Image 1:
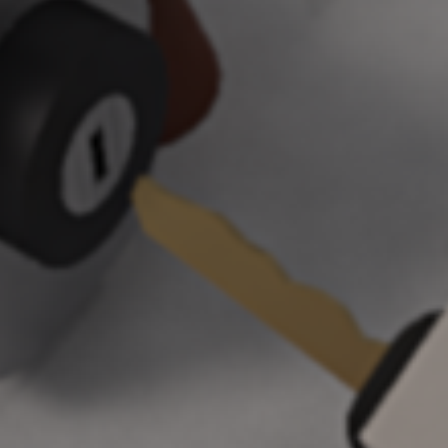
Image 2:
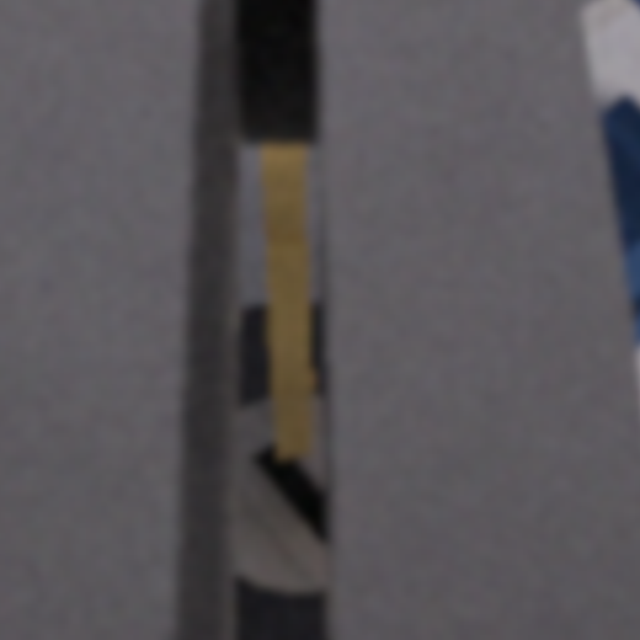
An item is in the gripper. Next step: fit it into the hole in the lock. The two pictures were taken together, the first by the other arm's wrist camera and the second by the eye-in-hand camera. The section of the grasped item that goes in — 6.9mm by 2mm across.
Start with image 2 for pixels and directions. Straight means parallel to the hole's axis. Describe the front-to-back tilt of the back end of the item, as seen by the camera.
Leaning away from the camera
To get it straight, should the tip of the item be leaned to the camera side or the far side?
Lean it 8° to the far side.
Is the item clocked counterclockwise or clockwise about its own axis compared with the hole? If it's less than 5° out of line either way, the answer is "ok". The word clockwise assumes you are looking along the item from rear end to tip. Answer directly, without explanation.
clockwise
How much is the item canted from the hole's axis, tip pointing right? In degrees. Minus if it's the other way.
2
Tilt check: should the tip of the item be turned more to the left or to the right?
left
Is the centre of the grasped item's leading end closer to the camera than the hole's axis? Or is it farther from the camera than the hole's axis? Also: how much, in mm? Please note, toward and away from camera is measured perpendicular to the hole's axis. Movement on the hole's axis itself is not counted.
farther, 0.7 mm
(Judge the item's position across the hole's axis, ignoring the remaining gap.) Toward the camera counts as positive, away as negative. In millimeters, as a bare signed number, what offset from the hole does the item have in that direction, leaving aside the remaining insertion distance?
-0.7
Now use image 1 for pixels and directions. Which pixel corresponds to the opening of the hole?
(98, 155)
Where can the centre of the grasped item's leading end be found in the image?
(139, 185)
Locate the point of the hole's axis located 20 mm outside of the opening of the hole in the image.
(252, 241)
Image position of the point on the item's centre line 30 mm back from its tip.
(359, 352)
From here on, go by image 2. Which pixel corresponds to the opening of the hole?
(300, 491)
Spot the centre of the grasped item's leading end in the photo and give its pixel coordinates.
(294, 442)
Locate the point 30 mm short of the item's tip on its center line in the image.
(282, 78)
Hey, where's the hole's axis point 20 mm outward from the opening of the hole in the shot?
(305, 336)
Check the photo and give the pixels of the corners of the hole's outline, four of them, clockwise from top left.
(249, 457), (279, 437), (352, 525), (321, 546)
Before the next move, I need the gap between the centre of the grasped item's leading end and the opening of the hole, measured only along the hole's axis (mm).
5.5 mm
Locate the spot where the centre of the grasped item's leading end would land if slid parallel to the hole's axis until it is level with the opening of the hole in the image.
(293, 480)
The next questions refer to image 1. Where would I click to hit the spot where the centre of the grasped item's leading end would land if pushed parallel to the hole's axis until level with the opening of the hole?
(98, 162)
